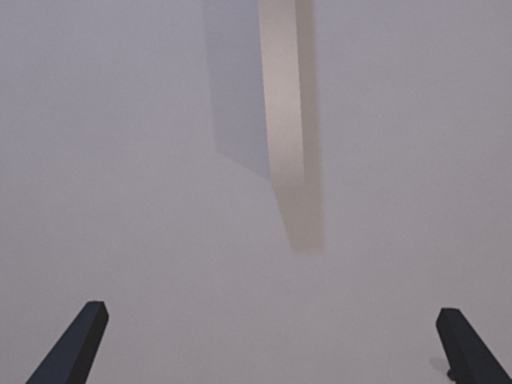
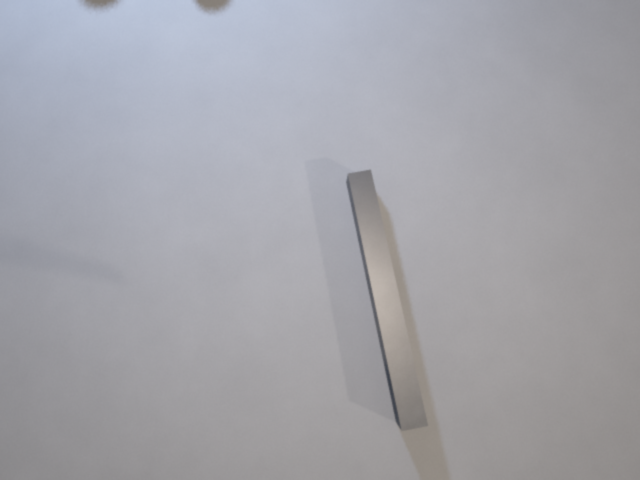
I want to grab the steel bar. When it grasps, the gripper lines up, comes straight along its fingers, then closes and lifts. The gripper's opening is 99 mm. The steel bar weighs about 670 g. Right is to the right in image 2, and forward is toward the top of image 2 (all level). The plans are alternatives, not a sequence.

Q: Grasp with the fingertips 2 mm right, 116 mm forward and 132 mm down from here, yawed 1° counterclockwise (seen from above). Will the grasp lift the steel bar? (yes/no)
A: yes

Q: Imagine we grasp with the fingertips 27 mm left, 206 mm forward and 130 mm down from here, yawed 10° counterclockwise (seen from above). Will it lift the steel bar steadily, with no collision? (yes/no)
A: no

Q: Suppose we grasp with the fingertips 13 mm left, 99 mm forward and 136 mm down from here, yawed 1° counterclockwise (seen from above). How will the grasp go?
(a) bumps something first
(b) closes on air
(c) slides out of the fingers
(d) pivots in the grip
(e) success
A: e

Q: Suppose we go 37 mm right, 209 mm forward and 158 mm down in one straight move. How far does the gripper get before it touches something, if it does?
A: About 205 mm

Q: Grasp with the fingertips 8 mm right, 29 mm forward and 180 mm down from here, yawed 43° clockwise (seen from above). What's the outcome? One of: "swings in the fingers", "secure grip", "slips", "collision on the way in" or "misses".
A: collision on the way in

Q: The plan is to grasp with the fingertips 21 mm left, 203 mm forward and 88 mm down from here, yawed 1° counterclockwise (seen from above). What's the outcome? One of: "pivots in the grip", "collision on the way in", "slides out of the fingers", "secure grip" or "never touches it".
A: never touches it

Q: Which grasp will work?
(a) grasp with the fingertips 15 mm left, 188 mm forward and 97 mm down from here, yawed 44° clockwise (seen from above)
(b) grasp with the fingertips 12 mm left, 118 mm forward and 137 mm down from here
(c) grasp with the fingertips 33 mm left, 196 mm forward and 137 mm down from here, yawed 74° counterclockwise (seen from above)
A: (b)

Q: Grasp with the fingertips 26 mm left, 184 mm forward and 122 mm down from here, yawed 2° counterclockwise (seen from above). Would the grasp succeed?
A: No.

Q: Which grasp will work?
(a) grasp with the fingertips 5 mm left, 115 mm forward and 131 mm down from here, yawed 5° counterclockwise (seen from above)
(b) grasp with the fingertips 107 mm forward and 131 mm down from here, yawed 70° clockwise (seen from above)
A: (a)

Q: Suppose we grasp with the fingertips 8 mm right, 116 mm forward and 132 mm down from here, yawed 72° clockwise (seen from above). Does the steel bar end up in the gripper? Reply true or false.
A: false

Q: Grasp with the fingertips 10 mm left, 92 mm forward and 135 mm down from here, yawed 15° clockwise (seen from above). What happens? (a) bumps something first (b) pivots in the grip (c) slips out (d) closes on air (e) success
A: b
